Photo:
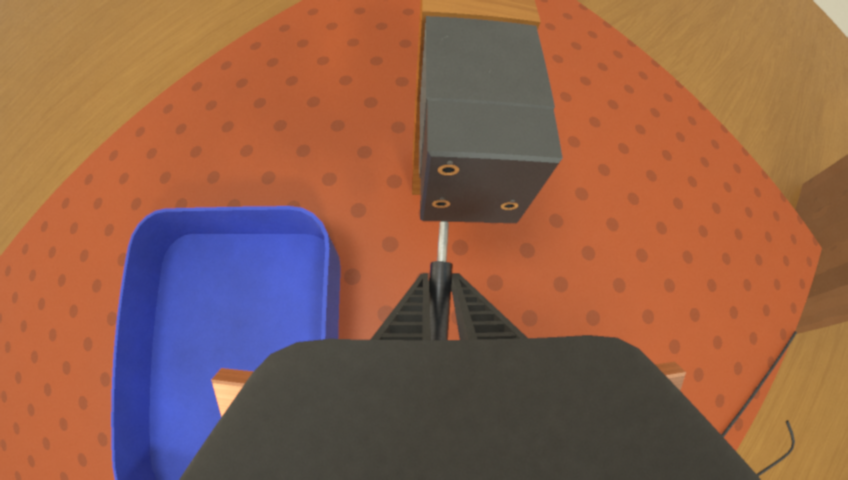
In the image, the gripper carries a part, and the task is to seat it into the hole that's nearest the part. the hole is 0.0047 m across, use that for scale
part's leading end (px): (444, 222)
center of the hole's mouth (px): (441, 203)
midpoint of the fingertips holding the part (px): (440, 281)
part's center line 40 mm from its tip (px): (437, 317)
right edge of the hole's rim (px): (446, 203)
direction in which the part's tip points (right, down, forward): [0.08, -0.96, 0.28]
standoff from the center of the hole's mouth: 6.2 mm
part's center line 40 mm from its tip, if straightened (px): (445, 317)
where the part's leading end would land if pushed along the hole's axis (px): (444, 208)
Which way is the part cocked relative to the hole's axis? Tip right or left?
right
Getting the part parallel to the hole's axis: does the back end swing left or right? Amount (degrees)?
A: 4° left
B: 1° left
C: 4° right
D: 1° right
C
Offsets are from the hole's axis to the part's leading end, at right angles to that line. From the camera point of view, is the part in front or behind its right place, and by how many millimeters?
Behind, 4.7 mm
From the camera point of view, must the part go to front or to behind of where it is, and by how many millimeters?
To front, 4.7 mm
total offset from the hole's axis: 4.9 mm
